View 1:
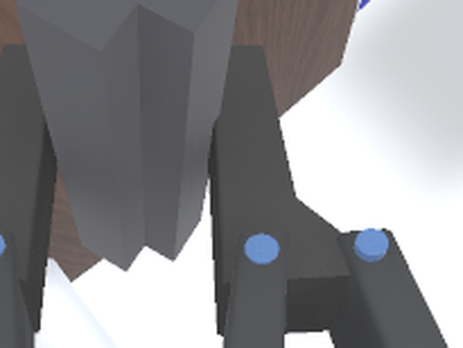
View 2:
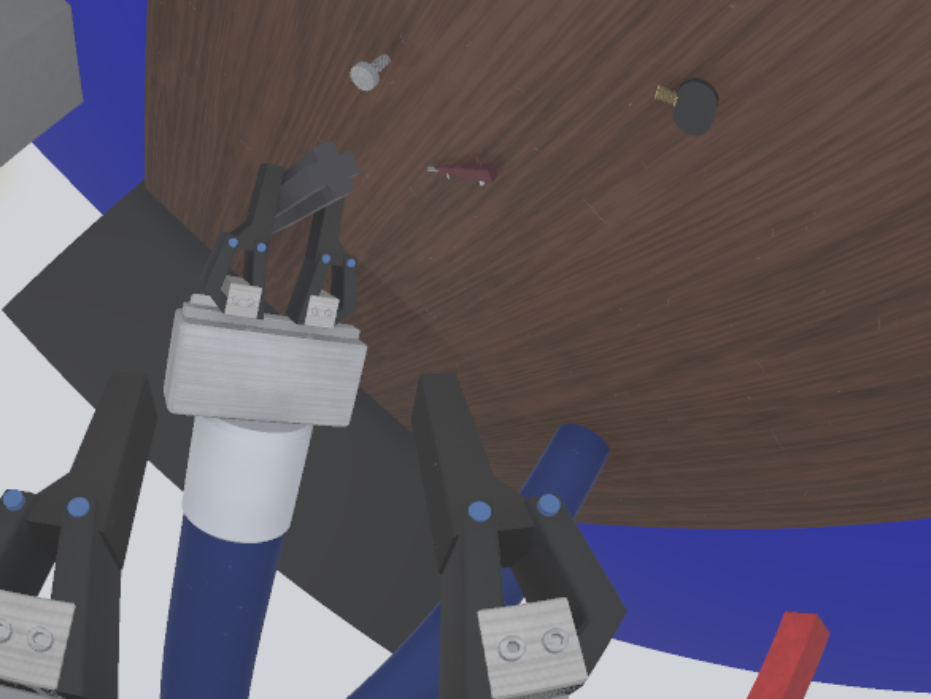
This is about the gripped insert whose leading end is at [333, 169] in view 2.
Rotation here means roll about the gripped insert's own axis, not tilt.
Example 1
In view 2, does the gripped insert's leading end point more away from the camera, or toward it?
Toward

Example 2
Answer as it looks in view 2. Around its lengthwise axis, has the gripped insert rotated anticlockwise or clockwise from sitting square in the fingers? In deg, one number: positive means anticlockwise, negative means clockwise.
31.7

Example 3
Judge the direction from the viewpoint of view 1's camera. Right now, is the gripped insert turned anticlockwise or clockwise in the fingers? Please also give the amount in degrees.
Clockwise, 31.7 deg

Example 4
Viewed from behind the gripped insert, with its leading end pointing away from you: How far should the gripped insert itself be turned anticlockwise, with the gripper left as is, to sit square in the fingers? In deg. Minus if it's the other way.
31.7
